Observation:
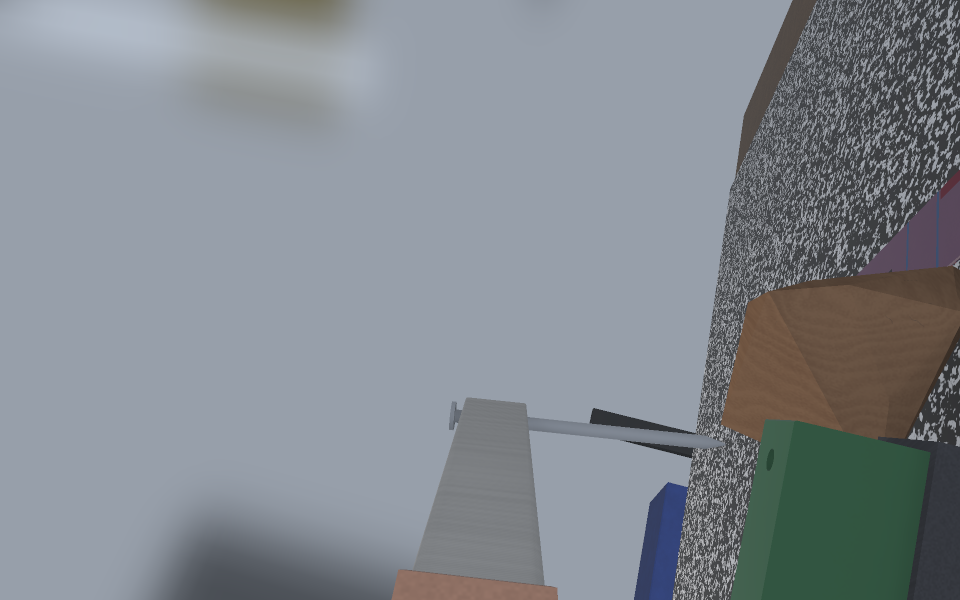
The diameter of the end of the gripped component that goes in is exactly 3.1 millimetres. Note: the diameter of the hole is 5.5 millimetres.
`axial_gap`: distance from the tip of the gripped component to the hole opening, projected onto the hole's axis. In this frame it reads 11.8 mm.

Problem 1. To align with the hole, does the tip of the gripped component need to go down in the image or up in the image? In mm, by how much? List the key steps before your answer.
Tip at [725, 444], hole at [770, 459]
Gap along the axis ≈ 11.8 mm
Pushed straight in, it lands at [776, 457]
Its miss has a component of 4.0 px up in the image
Scale that way ≈ 4.29 px/mm
Offset = 4.0 / 4.29 = 0.9 mm
Answer: 0.9 mm down
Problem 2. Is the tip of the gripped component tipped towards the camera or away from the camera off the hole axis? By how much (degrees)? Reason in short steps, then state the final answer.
If it were straight, the gripped component would be seen about 78° from end-on
It's seen about 72° from end-on
Its back end leans 78 - 72 = 6° towards the camera, so its tip points away from the camera
Answer: 6 degrees away
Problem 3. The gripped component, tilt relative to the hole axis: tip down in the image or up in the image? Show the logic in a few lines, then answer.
Tip at [725, 444]
50 mm back along its center line: [512, 422]
If it were straight, that would be at [518, 393]
The difference has a component of 28.9 px down in the image
At about 4.17 px/mm, that's 28.9 / 4.17 = 6.9 mm
Its back end leans asin(6.9 / 50) = 8° that way, so its tip points up in the image
Answer: Up
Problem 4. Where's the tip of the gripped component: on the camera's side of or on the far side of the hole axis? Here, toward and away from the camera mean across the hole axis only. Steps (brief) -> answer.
Tip at [725, 444], hole at [770, 459]
Gap along the axis ≈ 11.8 mm
Pushed straight in, it lands at [776, 457]
Its miss has a component of 6.0 px towards the camera
Scale that way ≈ 1.25 px/mm
Offset = 6.0 / 1.25 = 4.8 mm
Answer: Camera's side
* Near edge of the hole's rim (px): [773, 460]
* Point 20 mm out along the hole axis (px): [685, 438]
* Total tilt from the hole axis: 10 degrees
